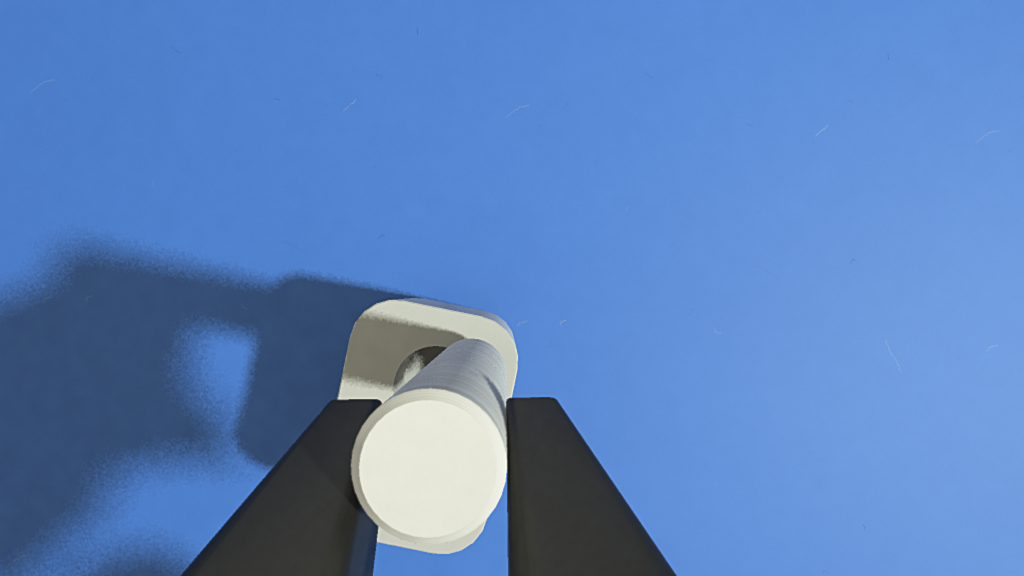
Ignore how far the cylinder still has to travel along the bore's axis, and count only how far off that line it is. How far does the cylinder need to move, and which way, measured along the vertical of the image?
4.7 mm toward the bottom
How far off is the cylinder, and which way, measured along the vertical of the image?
4.7 mm toward the top
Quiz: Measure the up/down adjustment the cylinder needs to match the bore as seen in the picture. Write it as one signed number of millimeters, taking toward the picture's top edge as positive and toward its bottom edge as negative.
-4.7 mm
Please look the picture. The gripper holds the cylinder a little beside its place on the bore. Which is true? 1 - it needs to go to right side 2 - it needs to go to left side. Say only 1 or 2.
2
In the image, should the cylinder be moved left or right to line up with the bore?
Left
